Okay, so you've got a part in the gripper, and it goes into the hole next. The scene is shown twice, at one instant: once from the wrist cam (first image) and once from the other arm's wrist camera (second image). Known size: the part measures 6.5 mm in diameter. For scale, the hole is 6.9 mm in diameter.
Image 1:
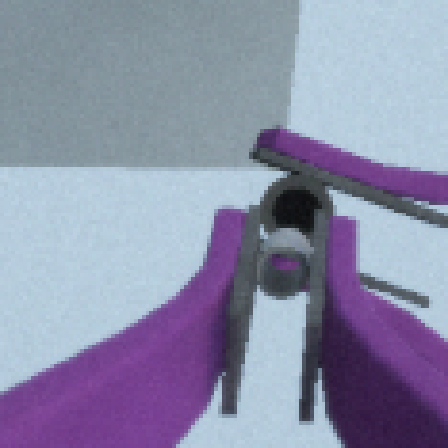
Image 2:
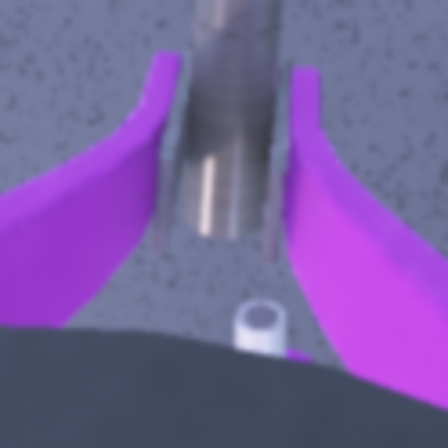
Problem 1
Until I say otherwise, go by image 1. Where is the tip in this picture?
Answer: [286, 252]
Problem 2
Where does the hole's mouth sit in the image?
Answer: [296, 211]
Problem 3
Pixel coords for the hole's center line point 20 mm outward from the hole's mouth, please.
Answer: [300, 212]
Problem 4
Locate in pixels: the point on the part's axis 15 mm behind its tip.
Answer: [283, 265]
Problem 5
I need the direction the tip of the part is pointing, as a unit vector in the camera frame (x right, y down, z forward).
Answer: [0.04, 0.06, 1.00]
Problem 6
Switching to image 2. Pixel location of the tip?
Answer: [260, 316]
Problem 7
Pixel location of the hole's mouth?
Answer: [224, 213]
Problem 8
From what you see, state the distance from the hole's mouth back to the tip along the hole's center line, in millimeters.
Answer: 14.6
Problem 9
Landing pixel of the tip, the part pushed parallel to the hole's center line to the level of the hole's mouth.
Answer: [268, 218]
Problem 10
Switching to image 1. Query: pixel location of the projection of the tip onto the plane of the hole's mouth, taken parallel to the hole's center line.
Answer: [284, 249]
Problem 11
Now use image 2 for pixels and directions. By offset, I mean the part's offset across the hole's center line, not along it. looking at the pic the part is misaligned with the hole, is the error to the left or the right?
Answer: to the right
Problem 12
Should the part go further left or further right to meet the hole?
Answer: left
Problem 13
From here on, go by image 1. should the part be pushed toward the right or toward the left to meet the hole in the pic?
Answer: toward the right
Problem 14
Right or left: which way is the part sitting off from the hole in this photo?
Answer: left
